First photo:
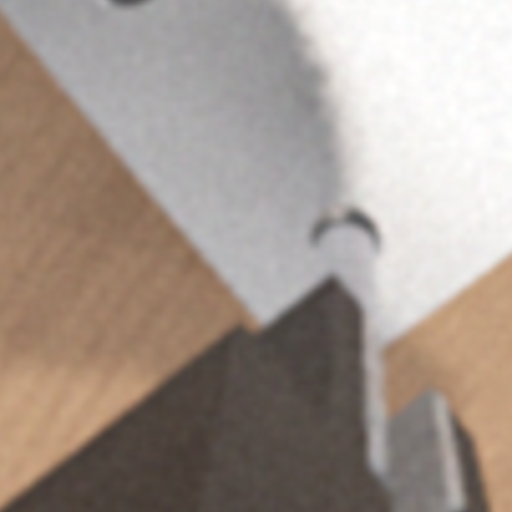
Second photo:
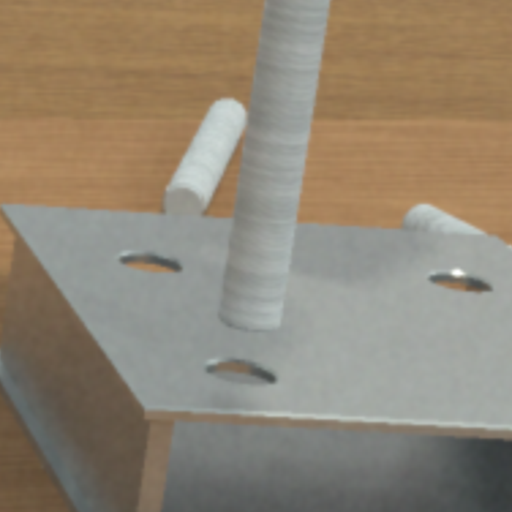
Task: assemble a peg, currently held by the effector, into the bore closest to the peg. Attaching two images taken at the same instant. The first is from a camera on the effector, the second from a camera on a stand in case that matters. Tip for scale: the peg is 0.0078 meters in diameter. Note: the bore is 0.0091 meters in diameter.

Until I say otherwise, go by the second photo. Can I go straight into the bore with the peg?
Yes. It's lined up and straight, so push it straight in.

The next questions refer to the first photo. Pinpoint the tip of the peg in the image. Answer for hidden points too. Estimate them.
(344, 253)

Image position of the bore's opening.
(345, 241)

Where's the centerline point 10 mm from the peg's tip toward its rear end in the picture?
(344, 274)

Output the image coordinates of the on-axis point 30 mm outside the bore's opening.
(345, 309)

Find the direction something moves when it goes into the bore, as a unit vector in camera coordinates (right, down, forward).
[0.00, -0.23, 0.97]

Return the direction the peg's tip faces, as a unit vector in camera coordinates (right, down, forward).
[0.00, -0.23, 0.97]

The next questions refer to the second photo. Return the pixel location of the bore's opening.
(241, 371)

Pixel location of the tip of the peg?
(248, 324)

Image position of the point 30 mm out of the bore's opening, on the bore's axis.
(276, 144)

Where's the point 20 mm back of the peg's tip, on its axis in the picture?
(271, 172)

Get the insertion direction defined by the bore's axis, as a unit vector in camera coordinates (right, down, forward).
[-0.10, 0.96, 0.26]

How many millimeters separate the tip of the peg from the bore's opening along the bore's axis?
6.3 mm

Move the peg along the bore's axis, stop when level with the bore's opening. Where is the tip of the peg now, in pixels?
(241, 371)

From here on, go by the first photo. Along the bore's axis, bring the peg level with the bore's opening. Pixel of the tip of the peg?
(344, 240)
